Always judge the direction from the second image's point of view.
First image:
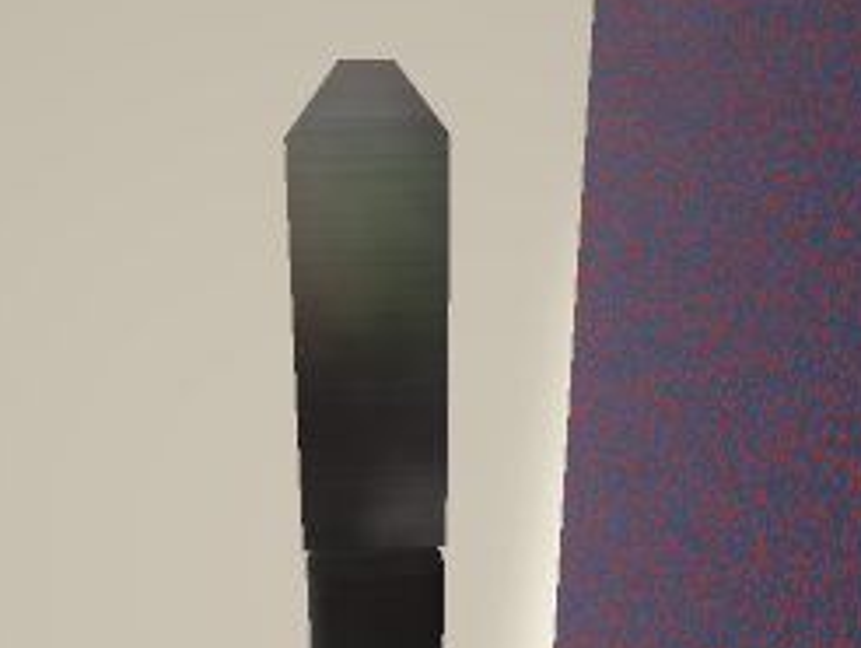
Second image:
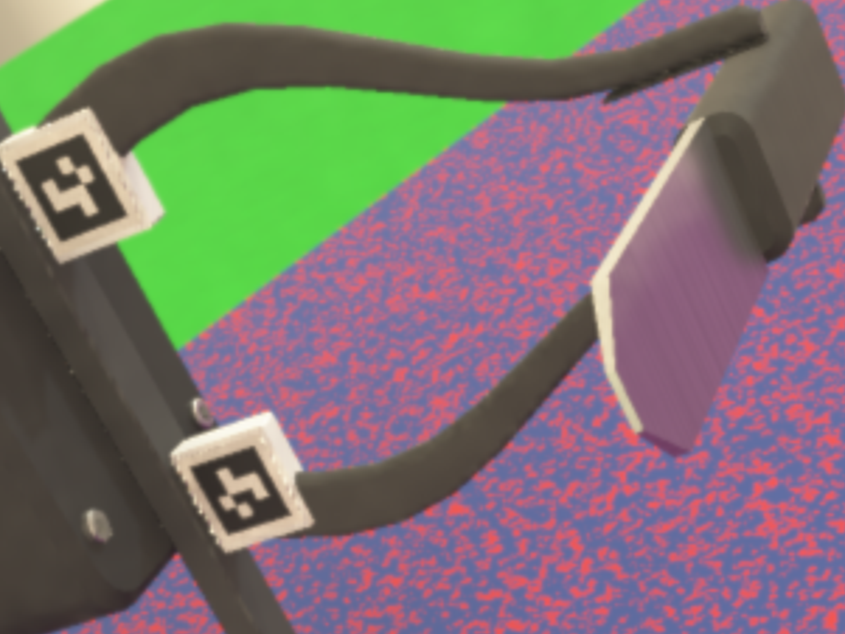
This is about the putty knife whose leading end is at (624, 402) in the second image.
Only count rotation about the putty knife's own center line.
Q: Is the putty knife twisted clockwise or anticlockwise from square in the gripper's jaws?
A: Anticlockwise
